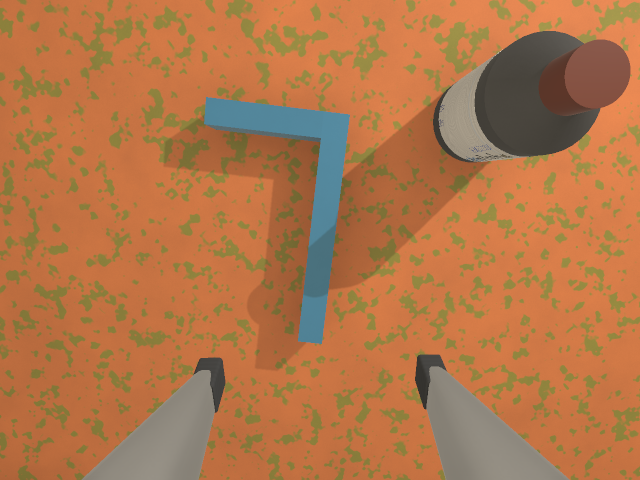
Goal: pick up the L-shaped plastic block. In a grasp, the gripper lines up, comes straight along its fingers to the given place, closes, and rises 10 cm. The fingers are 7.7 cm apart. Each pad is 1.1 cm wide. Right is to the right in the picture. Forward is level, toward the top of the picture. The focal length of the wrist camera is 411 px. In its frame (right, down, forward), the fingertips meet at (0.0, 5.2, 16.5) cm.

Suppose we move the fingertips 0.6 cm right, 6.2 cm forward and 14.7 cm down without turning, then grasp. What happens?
It's held firmly, and lifts cleanly.
